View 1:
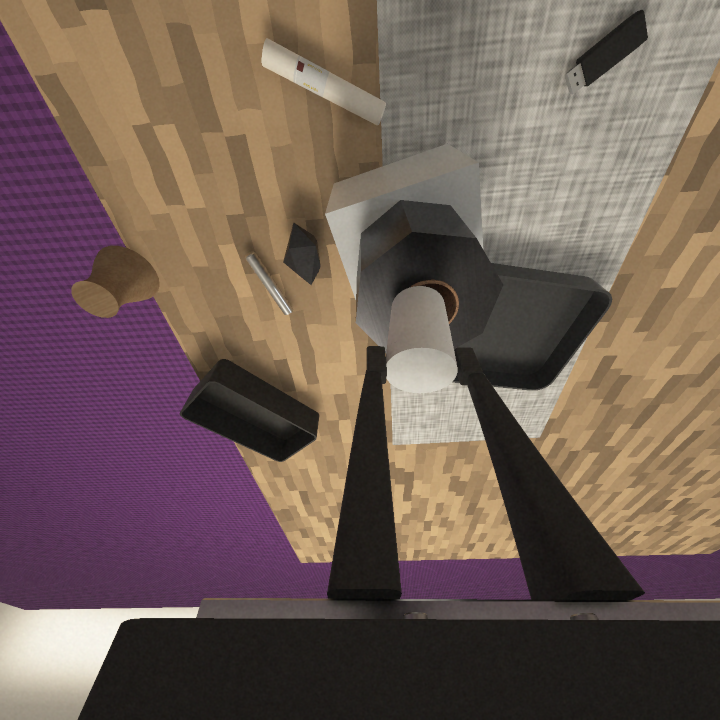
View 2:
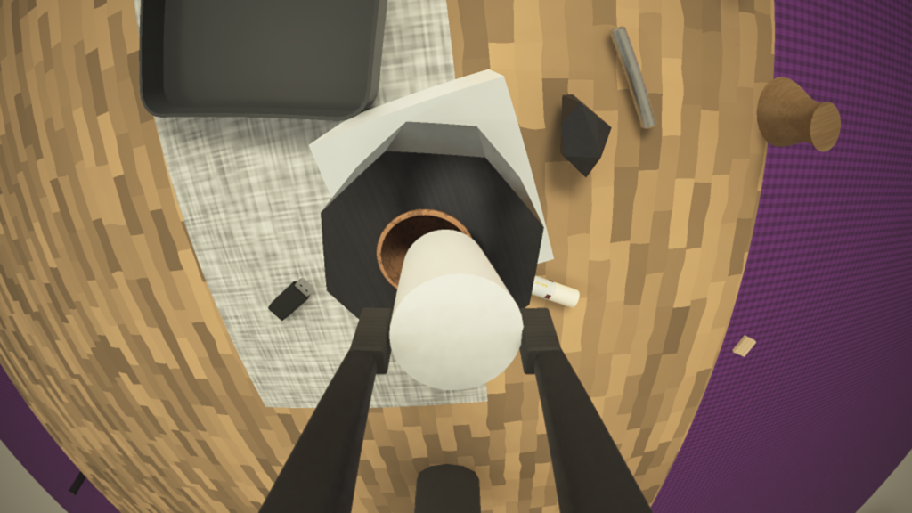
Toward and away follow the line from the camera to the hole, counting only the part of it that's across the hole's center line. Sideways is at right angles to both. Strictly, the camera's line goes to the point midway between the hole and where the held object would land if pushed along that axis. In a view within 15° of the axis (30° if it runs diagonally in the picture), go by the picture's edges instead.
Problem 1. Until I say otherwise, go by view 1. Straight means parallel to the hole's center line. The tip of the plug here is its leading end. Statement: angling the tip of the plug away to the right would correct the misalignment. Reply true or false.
false
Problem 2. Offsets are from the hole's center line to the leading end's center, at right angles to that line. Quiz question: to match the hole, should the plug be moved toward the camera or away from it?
Away from it
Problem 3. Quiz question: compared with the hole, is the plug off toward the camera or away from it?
Toward it
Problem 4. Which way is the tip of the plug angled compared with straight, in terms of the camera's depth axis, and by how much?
Toward the camera, 6°
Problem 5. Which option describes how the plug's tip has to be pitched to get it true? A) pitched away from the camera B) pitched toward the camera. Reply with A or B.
A
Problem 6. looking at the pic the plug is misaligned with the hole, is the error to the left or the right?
to the left
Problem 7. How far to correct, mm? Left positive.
-5.0 mm
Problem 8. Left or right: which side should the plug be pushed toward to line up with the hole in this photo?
right
